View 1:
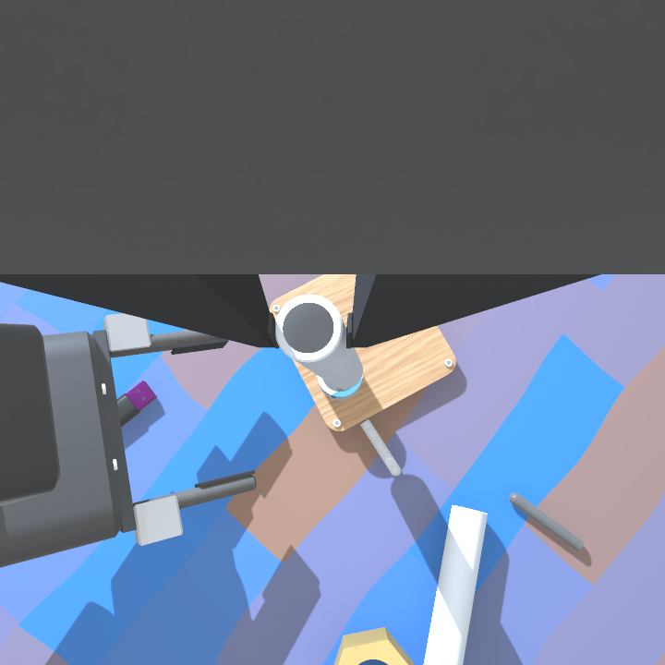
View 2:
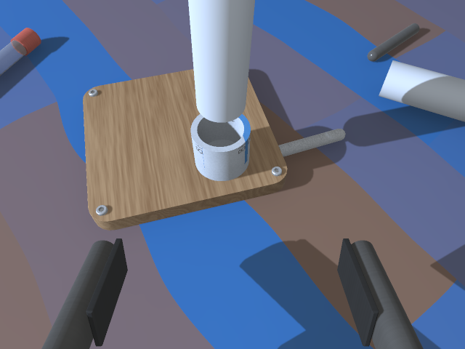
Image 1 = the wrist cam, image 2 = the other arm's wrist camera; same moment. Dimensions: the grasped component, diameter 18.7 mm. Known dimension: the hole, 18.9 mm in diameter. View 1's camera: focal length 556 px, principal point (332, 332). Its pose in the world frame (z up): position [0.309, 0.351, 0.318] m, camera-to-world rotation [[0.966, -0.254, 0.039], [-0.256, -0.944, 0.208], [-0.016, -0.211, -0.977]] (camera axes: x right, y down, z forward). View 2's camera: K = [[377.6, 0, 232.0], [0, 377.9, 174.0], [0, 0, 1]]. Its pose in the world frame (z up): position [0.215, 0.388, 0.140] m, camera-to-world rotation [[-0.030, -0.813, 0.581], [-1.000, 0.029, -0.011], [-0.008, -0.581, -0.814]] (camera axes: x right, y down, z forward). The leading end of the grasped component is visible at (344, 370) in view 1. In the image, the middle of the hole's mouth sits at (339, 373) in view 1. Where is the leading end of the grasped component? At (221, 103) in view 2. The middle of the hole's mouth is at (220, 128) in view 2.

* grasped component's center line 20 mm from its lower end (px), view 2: (221, 63)
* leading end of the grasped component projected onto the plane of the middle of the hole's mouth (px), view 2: (222, 124)
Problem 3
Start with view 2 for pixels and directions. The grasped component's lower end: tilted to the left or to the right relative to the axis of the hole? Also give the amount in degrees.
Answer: 2° left
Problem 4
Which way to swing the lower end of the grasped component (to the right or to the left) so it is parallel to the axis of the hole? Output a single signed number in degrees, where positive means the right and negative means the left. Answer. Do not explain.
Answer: 2
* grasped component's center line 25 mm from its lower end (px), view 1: (340, 366)
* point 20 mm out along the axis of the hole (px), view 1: (339, 368)
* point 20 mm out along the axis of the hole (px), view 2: (218, 90)
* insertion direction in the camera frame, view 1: [0.02, 0.21, 0.98]
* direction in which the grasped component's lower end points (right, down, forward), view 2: [-0.03, 0.51, 0.86]
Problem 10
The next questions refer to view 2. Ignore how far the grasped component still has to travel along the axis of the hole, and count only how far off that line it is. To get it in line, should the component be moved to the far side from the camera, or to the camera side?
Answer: To the camera side, 2 mm.
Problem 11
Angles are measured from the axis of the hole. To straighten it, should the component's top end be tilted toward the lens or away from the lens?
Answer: Away from the lens, 5 degrees.
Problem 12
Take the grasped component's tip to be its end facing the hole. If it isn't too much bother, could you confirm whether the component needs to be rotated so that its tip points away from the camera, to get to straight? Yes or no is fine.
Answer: No
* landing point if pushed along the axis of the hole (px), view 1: (344, 373)
